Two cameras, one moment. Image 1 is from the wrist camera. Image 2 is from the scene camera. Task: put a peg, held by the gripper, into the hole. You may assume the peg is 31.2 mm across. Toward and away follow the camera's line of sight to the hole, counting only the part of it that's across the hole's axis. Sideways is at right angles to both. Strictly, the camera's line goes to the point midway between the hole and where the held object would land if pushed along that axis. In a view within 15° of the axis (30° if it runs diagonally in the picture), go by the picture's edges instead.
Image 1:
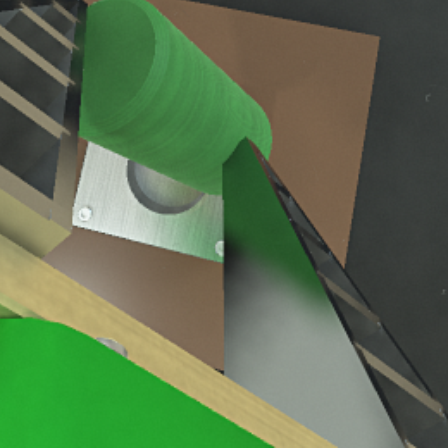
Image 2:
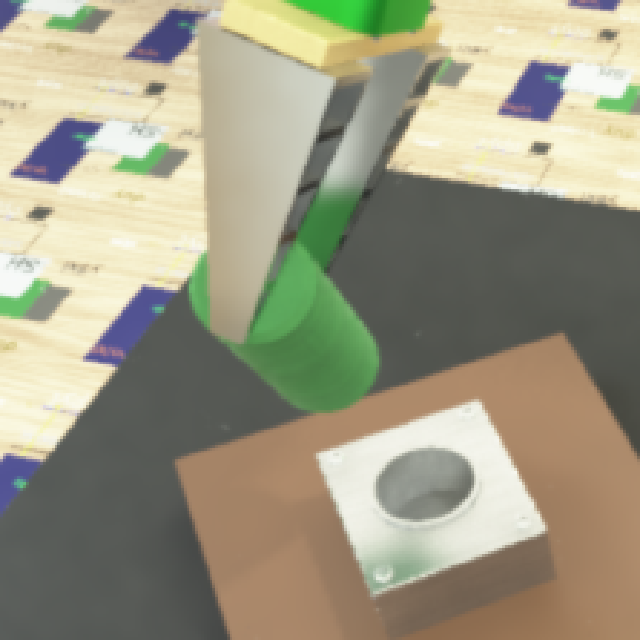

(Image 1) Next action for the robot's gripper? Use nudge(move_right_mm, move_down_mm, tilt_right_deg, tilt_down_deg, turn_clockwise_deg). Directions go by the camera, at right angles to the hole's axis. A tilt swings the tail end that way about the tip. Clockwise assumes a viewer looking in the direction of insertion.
nudge(-20.1, 11.4, 23, 16, 0)
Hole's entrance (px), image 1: [168, 171]
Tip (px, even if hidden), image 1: [223, 143]
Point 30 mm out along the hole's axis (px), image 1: [160, 177]
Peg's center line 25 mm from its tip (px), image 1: [186, 118]
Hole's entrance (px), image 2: [424, 483]
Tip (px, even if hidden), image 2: [327, 364]
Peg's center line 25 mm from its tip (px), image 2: [301, 336]
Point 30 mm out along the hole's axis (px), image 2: [404, 417]
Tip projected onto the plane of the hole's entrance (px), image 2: [362, 463]
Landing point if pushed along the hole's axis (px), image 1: [220, 140]
